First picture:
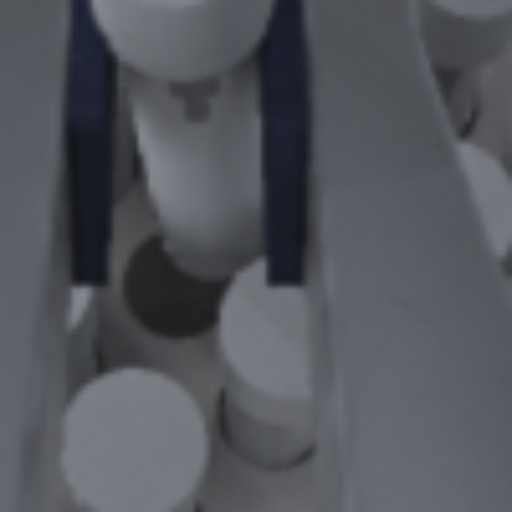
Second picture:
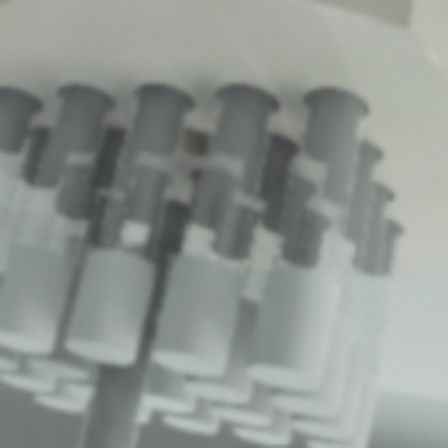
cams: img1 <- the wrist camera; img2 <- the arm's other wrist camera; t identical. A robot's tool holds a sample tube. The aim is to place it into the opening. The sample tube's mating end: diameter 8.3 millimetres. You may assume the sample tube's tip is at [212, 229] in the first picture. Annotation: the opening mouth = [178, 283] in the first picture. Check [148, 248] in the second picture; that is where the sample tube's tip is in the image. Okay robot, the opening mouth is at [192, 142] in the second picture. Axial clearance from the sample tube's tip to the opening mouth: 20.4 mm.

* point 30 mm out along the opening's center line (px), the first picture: [176, 206]
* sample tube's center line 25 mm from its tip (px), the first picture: [203, 152]
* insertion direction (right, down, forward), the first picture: [0.01, 0.36, 0.93]
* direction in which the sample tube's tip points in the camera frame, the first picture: [0.05, 0.35, 0.93]
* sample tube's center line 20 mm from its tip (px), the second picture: [123, 367]
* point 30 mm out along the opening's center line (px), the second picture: [152, 308]
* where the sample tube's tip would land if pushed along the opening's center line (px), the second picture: [176, 137]
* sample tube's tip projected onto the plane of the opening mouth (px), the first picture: [210, 279]
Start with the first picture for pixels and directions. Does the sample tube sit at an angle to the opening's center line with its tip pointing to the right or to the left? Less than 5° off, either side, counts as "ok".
ok
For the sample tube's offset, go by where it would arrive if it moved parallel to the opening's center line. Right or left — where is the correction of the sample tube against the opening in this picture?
Left
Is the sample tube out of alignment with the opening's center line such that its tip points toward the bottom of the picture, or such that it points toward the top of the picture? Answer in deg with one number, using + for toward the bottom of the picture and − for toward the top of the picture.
-0.1
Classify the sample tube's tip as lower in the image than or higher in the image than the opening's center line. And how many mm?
0.3 mm higher
